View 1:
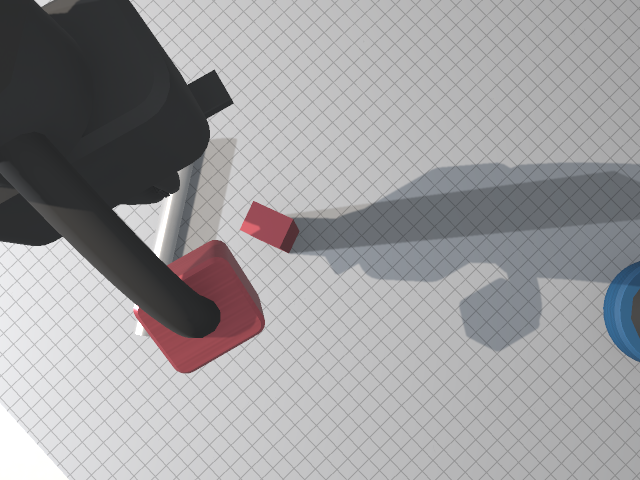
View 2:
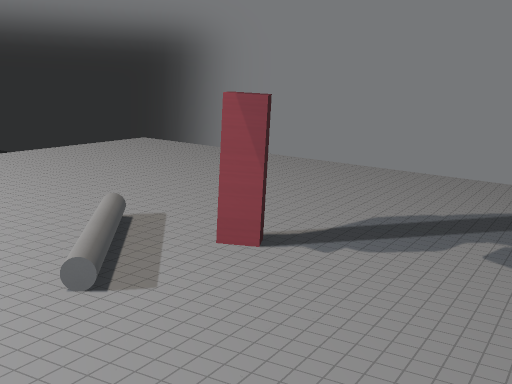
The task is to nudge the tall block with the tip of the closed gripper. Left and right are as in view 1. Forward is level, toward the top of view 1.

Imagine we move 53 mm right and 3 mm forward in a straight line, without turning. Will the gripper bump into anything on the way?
No
